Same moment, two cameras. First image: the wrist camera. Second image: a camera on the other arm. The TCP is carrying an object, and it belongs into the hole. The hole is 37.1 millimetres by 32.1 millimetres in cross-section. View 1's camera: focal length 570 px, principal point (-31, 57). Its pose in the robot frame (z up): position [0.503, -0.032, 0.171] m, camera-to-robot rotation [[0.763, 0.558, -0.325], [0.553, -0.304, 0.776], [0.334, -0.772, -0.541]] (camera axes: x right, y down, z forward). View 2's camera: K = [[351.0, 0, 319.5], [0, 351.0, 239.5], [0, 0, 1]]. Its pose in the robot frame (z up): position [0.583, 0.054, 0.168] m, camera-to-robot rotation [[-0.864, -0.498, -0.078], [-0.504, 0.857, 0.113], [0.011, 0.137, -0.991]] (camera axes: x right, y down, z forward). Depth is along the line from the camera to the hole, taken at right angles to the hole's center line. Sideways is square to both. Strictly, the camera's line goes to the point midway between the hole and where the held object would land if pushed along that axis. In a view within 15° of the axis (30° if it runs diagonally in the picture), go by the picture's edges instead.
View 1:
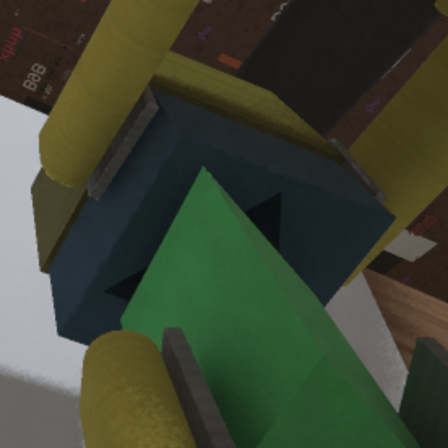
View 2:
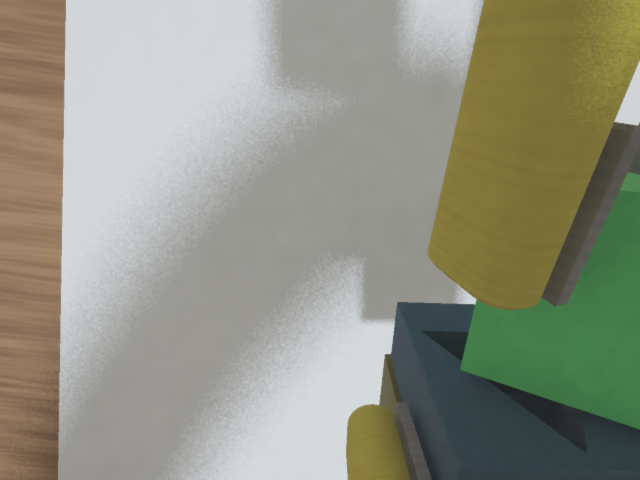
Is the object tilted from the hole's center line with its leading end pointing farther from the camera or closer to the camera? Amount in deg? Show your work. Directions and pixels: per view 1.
Leading end at (211, 263)
30 mm back along its center line: (291, 421)
If it were straight, that would be at (295, 422)
The difference has a component of 2.4 px closer to the camera
At about 5.56 px/mm, that's 2.4 / 5.56 = 0.4 mm
Its back end leans asin(0.4 / 30) = 1° that way, so its leading end points farther from the camera
Answer: farther, 1°
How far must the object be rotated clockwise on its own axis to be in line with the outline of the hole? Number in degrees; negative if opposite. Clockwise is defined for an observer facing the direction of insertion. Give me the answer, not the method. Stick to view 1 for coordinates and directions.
34
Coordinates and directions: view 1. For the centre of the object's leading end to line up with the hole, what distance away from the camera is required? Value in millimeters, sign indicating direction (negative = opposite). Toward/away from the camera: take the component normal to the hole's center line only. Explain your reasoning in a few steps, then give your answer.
View 1: leading end at (211, 263), hole at (218, 281)
View 2: leading end at (557, 369), hole at (518, 362)
Let g be the gap along the axis, d the offset away from view 1's camera, and s the offset to the right in view 1
s ≈ 0.5 mm
In view 1 it looks -3.0 mm out along the axis: 0.71 g + 0.7 d = -3.0
In view 2 it looks 6.7 mm across the axis (right is positive): -1.0 d - 0.06 s = 6.7
Solving: g = 2.4 mm, d = -6.7 mm
Answer: 6.7
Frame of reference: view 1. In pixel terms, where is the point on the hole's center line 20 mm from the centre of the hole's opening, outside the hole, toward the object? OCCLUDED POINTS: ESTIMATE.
(266, 375)
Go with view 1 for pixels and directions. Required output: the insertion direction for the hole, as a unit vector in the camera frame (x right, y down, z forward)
[0.04, -0.35, 0.94]
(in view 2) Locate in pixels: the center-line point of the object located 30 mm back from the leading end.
(607, 228)
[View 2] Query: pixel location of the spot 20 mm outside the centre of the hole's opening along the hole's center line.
(541, 280)
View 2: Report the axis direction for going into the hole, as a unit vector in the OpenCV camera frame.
[-0.03, 0.93, 0.36]
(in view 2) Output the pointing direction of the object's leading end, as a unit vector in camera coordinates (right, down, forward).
[-0.04, 0.93, 0.36]
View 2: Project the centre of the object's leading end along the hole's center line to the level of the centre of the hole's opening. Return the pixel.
(554, 378)
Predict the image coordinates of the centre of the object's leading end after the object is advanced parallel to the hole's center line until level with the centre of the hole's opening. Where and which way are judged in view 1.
(207, 254)
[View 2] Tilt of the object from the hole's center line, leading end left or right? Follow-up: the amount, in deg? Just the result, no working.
left, 1°
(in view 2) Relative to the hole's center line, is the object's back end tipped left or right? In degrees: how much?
right, 1°
